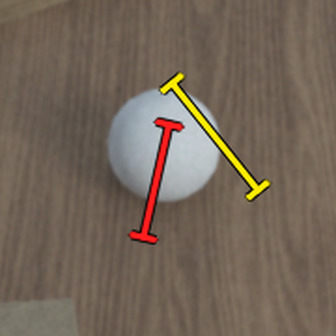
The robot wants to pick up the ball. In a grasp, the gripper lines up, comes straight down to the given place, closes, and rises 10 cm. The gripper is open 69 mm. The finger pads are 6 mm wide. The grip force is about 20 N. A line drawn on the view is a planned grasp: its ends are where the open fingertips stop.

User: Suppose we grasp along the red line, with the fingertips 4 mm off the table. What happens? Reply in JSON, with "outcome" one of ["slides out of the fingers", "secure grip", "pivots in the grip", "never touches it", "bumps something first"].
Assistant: {"outcome": "secure grip"}
